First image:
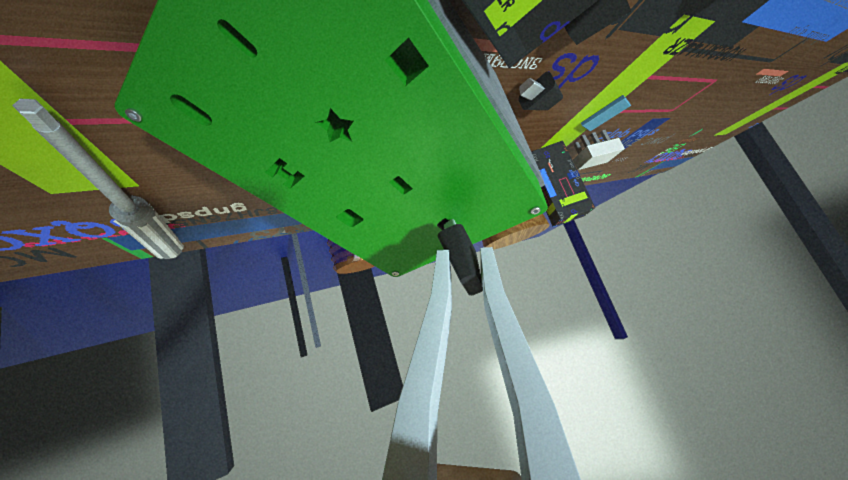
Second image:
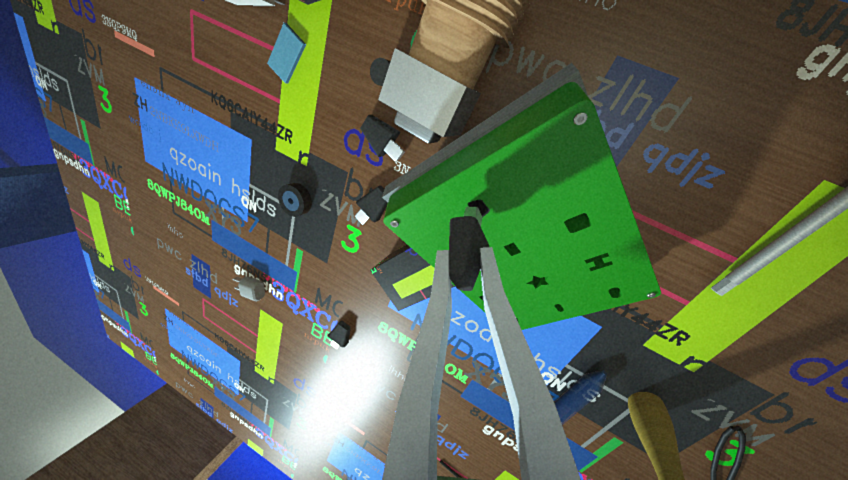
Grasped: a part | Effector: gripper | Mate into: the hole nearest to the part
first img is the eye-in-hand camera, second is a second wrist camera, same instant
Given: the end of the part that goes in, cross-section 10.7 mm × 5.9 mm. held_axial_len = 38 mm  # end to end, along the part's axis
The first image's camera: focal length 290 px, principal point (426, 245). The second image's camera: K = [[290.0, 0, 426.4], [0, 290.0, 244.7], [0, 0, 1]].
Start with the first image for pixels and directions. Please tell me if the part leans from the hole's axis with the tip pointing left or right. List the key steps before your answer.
Tip at (451, 227)
30 mm back along its center line: (467, 271)
If it were straight, that would be at (455, 278)
The difference has a component of 12.4 px right
At about 2.29 px/mm, that's 12.4 / 2.29 = 5.4 mm
Its back end leans asin(5.4 / 30) = 10° that way, so its tip points left
Final answer: left

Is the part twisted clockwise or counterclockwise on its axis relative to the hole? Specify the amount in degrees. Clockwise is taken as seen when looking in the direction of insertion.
14° clockwise

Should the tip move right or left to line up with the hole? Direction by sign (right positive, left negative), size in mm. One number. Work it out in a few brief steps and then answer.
Tip at (451, 227), hole at (446, 226)
Gap along the axis ≈ 2.0 mm
Pushed straight in, it lands at (451, 224)
Its miss has a component of 4.6 px right
Scale that way ≈ 1.95 px/mm
Offset = 4.6 / 1.95 = 2.4 mm
Final answer: -2.4

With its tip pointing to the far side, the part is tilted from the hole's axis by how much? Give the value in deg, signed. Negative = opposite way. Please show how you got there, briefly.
Tip at (451, 227)
30 mm back along its center line: (467, 271)
If it were straight, that would be at (455, 278)
The difference has a component of 5.2 px to the near side
At about 1.19 px/mm, that's 5.2 / 1.19 = 4.4 mm
Its back end leans asin(4.4 / 30) = 8° that way, so its tip points to the far side
Final answer: 8

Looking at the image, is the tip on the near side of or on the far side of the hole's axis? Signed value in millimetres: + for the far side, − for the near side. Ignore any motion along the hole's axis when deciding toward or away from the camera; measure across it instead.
-1.3

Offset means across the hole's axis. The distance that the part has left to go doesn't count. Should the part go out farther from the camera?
Yes
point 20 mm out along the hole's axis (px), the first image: (448, 258)
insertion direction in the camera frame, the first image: [0.00, -0.79, 0.61]
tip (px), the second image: (474, 213)
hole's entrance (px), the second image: (479, 208)
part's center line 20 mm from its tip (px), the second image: (467, 247)
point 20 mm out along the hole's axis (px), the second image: (481, 237)
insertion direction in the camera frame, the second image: [0.08, -0.73, 0.68]
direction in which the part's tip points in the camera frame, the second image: [0.24, -0.81, 0.54]
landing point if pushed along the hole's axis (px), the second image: (474, 210)
